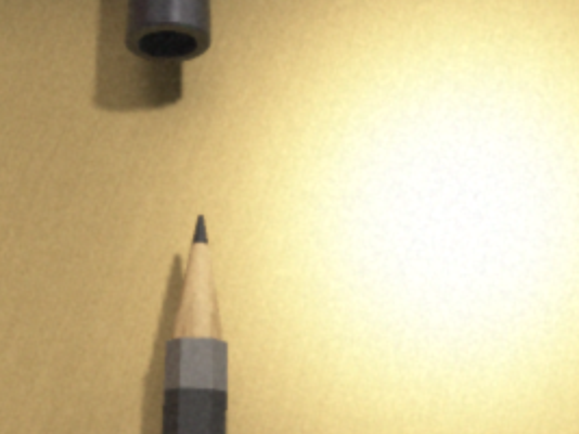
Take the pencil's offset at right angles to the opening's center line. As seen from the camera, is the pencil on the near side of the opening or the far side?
far
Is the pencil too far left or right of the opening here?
right
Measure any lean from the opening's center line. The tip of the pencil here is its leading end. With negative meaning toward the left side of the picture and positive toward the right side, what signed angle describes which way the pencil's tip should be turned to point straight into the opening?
-2°
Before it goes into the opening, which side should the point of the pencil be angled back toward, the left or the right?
It should be angled back toward the left.
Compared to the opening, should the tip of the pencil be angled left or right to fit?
Left.
